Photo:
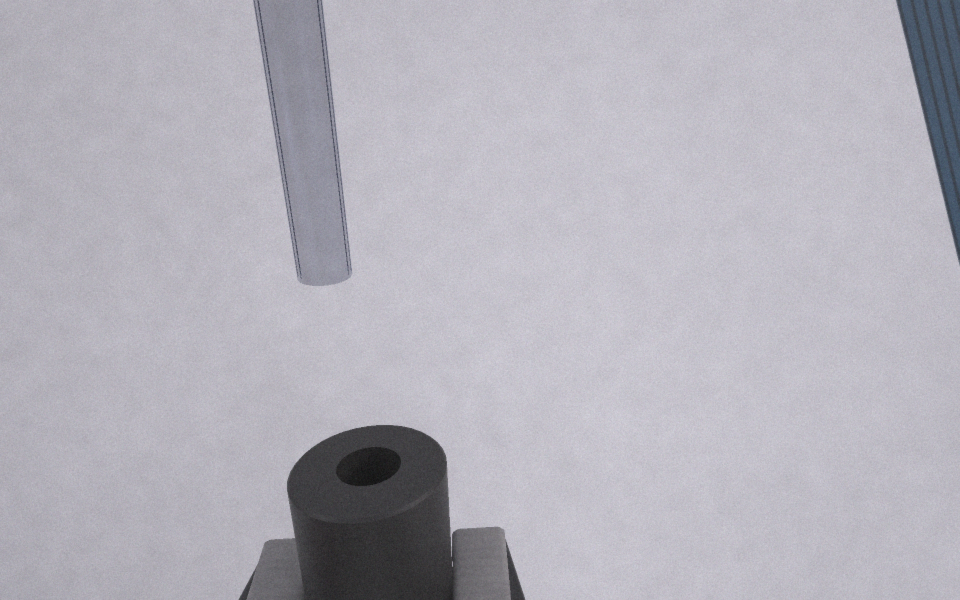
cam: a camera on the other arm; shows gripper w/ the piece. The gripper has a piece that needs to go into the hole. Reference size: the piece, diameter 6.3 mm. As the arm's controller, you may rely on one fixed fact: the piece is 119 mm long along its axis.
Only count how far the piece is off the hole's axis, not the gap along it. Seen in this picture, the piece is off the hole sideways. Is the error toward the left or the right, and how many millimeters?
Toward the left, 2.8 mm
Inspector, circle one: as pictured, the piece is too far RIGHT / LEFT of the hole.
Left
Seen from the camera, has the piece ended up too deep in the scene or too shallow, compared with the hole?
Too shallow
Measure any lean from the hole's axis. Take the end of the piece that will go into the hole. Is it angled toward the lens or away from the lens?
Away from the lens
